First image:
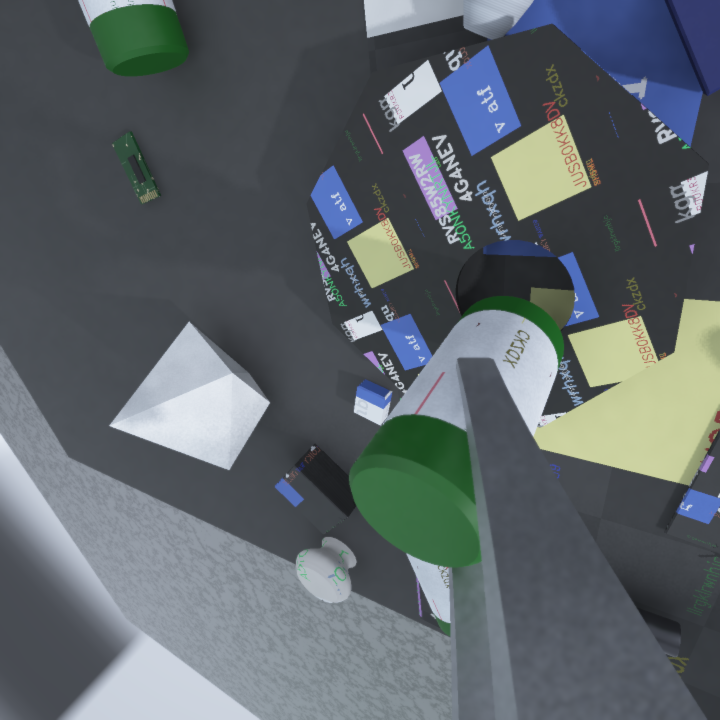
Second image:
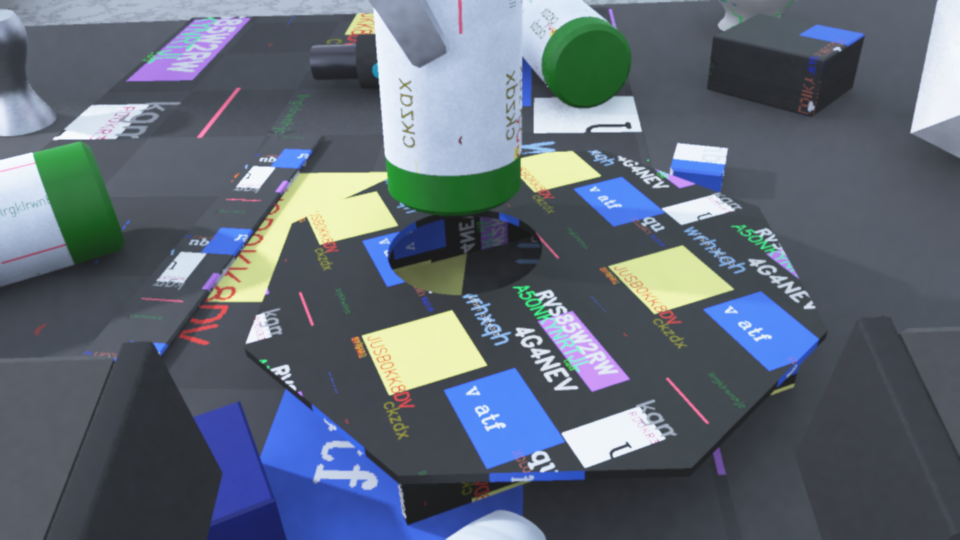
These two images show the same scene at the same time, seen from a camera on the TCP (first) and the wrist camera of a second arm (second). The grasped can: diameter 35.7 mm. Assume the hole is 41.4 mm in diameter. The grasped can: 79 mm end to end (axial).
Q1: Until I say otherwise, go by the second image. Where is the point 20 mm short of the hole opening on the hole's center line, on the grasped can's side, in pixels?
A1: [460, 182]
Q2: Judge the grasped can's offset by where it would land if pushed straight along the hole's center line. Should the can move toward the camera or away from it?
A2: toward
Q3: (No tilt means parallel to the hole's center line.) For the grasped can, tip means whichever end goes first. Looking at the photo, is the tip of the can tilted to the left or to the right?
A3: To the left.
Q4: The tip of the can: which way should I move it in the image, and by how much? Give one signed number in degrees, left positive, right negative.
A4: -2°
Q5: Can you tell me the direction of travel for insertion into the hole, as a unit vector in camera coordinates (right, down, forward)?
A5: [0.04, 0.82, 0.57]
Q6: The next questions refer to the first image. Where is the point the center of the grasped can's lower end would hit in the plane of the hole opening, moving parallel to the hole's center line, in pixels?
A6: [517, 325]
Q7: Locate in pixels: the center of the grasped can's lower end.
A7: [509, 339]
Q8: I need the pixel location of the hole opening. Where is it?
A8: [511, 297]
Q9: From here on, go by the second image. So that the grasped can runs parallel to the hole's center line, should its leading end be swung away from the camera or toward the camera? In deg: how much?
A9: away, 5°
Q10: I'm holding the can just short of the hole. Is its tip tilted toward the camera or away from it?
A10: Toward the camera.
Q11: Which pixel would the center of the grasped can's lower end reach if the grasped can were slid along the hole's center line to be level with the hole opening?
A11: [457, 228]
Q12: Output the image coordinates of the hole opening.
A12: [464, 248]
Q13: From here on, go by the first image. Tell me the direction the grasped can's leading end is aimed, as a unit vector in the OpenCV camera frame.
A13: [0.51, -0.55, 0.66]
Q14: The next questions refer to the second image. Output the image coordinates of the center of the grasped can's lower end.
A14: [454, 190]
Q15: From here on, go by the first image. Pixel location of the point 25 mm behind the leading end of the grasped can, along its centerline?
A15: [486, 381]
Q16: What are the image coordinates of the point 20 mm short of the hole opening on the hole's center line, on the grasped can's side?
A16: [495, 320]
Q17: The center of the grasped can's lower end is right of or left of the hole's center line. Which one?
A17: right
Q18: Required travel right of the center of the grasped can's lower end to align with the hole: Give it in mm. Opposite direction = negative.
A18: -4.3
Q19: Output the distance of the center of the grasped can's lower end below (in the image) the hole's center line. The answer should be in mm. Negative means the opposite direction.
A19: 10.1
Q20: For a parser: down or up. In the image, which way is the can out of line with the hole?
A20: down
